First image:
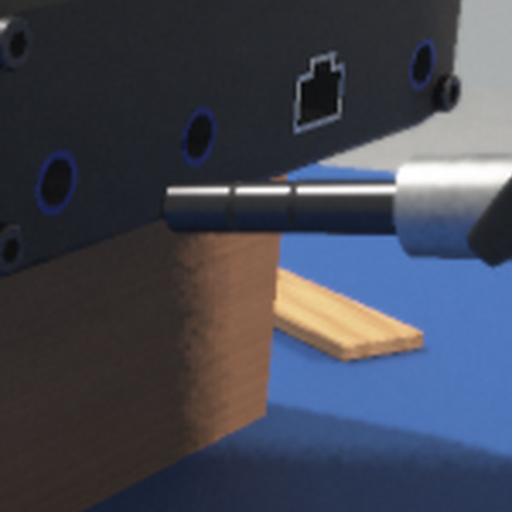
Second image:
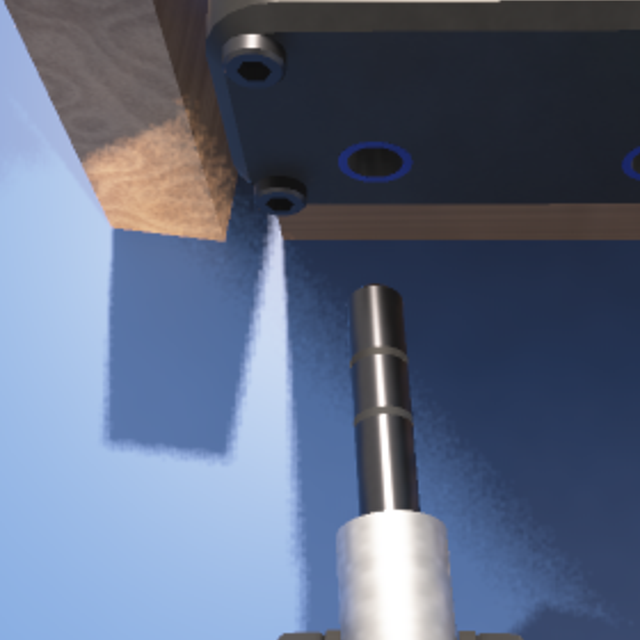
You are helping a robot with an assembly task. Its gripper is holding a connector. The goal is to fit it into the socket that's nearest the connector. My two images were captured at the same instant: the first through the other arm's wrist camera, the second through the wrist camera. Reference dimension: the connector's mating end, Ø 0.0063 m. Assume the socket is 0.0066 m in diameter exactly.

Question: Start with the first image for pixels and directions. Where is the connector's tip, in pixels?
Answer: [170, 207]
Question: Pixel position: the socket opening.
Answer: [56, 182]
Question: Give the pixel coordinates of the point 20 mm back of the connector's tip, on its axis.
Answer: [328, 207]
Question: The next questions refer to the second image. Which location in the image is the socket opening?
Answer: [375, 162]
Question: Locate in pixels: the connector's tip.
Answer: [374, 295]
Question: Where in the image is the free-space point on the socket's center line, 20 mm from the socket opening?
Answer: [373, 319]
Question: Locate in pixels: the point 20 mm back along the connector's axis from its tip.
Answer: [385, 449]
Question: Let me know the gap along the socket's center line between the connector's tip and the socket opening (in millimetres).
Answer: 17.1
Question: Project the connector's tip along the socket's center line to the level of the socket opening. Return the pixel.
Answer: [375, 162]
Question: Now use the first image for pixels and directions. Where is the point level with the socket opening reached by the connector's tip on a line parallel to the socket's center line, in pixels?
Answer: [56, 182]
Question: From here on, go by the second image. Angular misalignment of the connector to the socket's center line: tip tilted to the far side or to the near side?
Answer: far side
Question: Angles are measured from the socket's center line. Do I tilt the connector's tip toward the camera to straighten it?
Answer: Yes.
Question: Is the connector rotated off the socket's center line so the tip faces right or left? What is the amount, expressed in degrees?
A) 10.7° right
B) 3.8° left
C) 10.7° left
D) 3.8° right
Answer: B
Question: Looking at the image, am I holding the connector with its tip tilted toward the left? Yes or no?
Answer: Yes
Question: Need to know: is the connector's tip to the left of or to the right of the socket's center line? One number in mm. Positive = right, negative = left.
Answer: 0.0
